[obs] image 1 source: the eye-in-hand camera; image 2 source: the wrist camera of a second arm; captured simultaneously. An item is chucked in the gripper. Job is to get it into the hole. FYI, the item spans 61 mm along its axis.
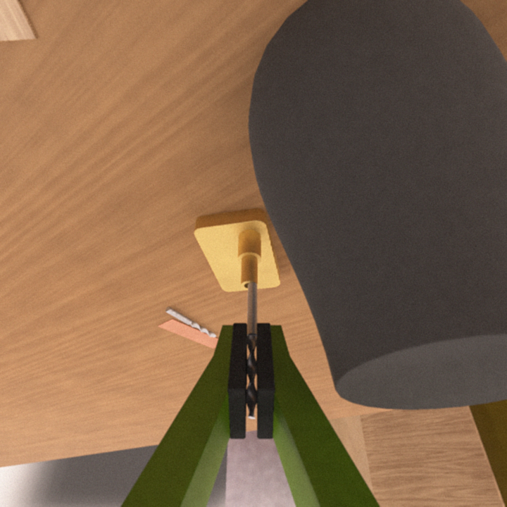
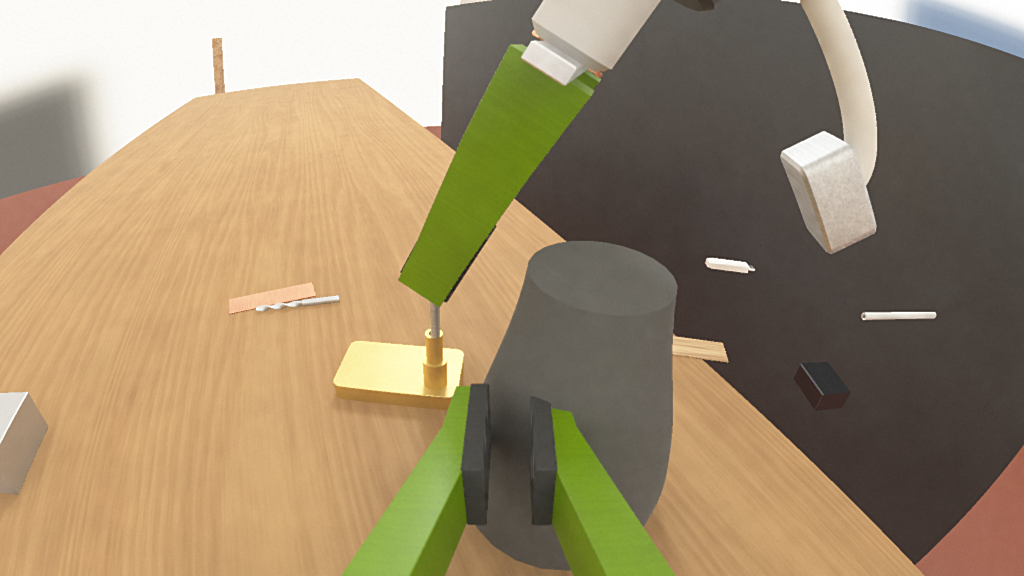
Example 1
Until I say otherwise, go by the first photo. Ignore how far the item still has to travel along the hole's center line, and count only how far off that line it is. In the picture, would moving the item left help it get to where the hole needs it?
Yes
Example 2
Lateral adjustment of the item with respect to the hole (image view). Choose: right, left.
Left
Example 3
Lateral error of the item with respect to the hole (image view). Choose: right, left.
Right
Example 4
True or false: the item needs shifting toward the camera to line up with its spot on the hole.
False
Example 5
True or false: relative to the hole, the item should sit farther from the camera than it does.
True
